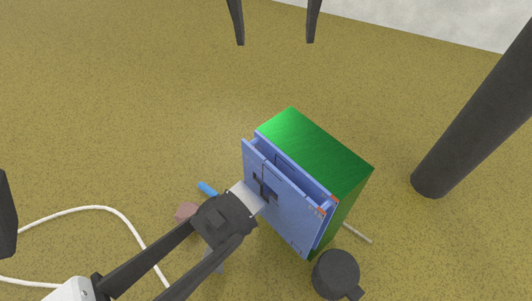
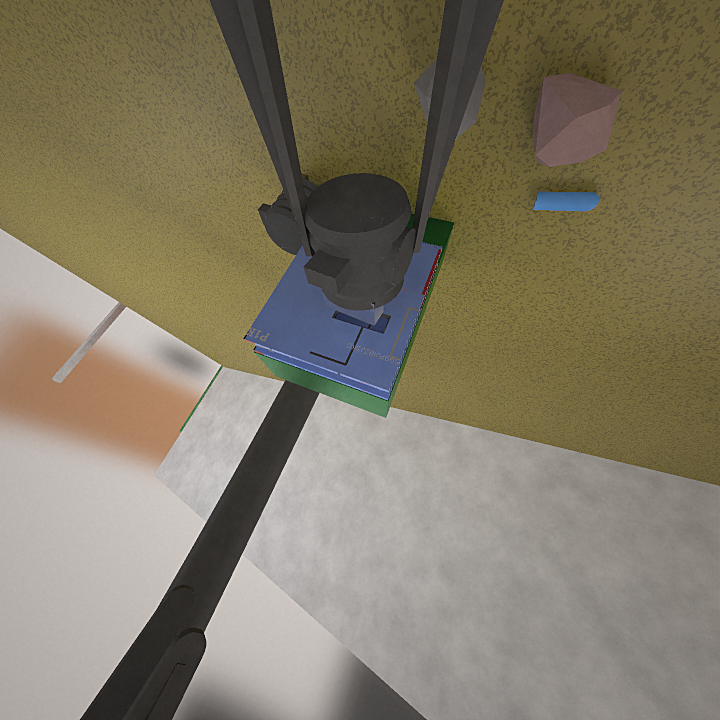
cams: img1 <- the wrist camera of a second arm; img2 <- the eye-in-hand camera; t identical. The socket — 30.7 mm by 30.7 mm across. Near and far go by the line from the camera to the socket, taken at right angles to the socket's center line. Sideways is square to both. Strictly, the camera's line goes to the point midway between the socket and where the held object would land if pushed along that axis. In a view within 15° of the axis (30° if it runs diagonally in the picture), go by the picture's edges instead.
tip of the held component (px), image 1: (253, 197)
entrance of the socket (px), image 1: (264, 191)
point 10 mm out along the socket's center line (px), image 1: (256, 198)
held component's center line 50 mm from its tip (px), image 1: (208, 237)
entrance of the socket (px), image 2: (367, 303)
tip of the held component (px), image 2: (363, 297)
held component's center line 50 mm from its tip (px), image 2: (357, 209)
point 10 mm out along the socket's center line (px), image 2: (366, 293)
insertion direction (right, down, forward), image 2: [0.07, 0.41, 0.91]
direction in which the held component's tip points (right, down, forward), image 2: [0.07, 0.49, 0.87]
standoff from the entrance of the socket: 13.2 mm
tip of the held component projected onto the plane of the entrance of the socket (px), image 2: (364, 311)
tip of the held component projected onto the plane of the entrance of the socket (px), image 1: (264, 188)
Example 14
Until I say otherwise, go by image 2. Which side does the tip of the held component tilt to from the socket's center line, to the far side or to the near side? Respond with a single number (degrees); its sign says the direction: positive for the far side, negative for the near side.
-5
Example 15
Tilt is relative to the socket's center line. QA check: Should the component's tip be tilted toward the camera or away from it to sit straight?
The tip should be tilted 5° away from the camera.
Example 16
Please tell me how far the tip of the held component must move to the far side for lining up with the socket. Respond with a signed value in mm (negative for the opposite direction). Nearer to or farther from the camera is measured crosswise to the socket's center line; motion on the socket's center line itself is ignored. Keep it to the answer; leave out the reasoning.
5.6
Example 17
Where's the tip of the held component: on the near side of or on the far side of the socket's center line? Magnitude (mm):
near side, 5.6 mm
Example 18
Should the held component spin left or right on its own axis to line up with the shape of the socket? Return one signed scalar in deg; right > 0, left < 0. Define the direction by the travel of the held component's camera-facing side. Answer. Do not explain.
7
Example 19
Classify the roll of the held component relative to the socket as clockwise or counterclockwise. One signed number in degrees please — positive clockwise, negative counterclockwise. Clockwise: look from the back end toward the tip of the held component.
7
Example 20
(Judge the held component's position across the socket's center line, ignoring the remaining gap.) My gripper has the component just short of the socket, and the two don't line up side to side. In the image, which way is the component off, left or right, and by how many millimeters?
Left, 2.3 mm
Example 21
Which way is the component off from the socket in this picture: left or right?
left
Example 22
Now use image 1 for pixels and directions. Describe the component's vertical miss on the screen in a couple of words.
Too far up
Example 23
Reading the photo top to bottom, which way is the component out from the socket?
Toward the top
